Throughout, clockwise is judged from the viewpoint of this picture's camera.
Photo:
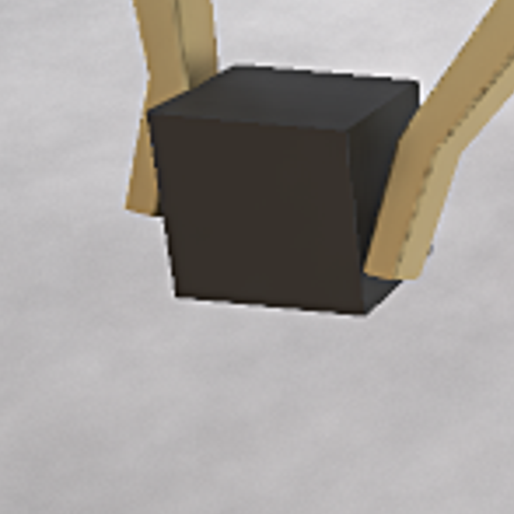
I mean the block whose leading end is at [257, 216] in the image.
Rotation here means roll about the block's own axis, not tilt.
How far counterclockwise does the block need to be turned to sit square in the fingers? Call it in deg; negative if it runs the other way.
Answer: -8
